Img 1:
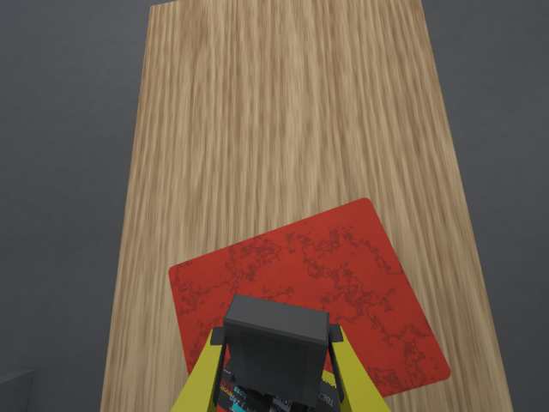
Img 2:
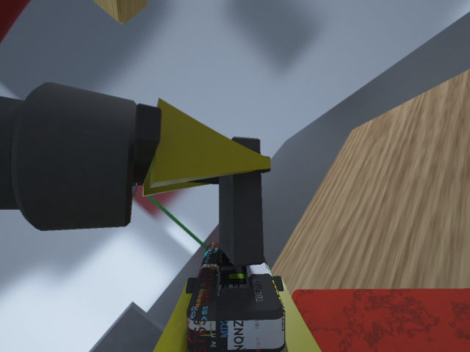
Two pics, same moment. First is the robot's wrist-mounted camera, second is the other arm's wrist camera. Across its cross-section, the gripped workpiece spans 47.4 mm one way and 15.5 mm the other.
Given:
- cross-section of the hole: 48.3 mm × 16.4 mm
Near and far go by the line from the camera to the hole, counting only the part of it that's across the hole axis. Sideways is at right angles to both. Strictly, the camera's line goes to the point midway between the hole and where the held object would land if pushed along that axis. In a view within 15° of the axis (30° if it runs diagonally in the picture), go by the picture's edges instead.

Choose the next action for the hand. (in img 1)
Swing the gripped workpiece's rear end 11° right, pivoting on its leading end. Turn it 13° clockwise, as seen from its rear end. Move the gripped workpiece 3 mm closer to the camera. Then push it straight in.

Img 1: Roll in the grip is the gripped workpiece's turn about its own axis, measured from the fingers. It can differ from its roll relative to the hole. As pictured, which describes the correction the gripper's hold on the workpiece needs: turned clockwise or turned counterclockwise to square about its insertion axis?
It needs to be turned counterclockwise.

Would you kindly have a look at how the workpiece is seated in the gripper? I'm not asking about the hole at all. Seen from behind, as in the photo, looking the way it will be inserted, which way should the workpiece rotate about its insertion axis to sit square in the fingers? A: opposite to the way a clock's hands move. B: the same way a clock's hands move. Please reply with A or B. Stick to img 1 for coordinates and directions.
A
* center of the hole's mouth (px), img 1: (273, 388)
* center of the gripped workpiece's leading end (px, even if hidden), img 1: (277, 381)
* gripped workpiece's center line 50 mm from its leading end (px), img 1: (276, 335)
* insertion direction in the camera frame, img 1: [-0.15, 0.80, 0.58]
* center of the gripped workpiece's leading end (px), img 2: (237, 254)
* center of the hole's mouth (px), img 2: (232, 261)
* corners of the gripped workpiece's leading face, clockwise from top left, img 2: (220, 247), (238, 246), (261, 264), (235, 266)
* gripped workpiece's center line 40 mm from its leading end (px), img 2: (236, 189)
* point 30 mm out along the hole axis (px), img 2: (232, 213)
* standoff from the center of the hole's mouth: 5 mm
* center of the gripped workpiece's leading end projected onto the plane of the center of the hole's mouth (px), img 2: (237, 261)
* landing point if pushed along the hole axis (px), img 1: (276, 383)

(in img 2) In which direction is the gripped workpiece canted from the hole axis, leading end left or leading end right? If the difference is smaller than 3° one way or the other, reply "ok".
ok

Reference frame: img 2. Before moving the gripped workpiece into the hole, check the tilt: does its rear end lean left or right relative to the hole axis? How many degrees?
0°
